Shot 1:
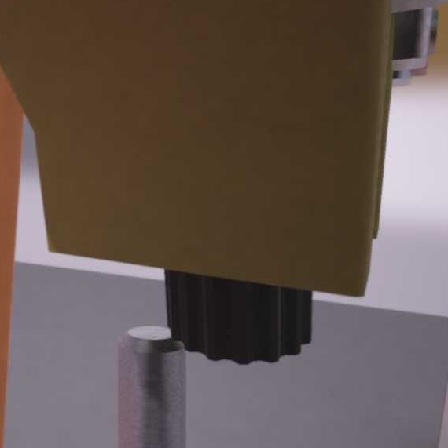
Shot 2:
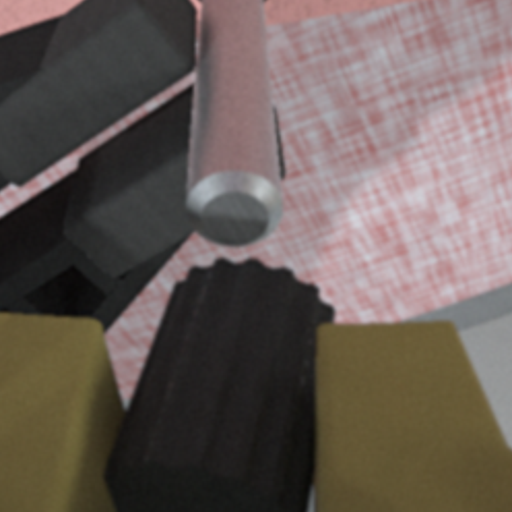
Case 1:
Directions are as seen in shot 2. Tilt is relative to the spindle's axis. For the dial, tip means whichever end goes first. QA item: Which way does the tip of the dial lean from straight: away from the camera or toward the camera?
The tip leans 3° toward the camera.
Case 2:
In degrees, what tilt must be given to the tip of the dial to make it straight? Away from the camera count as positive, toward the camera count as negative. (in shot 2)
+3°
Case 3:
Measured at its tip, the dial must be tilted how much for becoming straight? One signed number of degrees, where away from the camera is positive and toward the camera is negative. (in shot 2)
+3°
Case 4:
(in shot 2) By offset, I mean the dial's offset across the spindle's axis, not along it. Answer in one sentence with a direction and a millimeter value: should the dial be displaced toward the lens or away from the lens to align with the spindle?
It should be displaced 9.7 mm toward the lens.
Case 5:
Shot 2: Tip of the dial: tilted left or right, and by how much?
Right by 13°
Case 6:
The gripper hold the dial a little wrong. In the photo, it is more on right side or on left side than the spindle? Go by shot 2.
Right side
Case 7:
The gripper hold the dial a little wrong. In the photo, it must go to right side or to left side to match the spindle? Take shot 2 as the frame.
Left side
